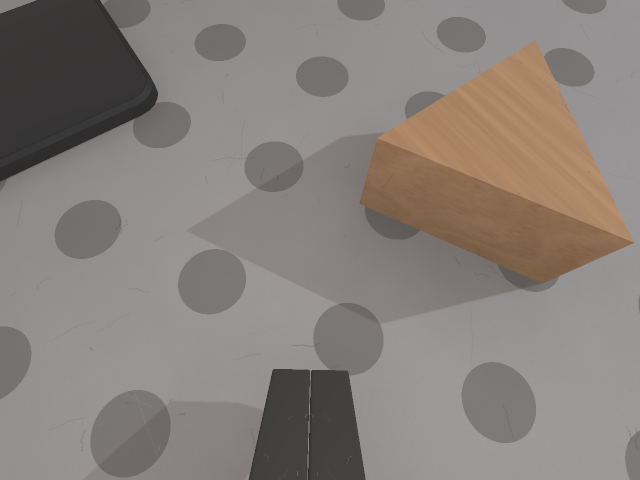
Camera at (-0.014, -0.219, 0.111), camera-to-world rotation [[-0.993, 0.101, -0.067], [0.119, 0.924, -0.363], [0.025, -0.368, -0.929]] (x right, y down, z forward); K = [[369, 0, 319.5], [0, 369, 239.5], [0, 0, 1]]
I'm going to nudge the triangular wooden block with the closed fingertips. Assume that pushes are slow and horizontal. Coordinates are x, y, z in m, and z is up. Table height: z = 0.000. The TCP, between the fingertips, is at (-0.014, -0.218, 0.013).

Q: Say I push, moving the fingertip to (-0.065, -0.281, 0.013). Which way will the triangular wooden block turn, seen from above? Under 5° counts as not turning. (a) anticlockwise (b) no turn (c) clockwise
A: c
